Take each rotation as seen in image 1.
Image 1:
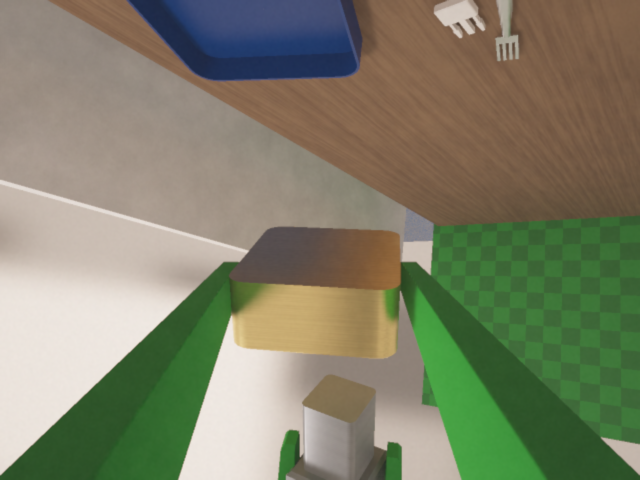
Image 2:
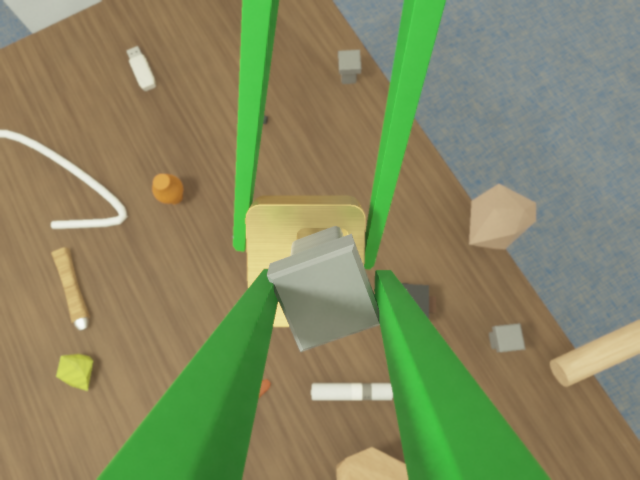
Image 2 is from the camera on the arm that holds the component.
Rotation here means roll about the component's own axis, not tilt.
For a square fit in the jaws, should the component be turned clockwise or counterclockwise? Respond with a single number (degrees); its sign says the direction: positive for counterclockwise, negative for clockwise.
21
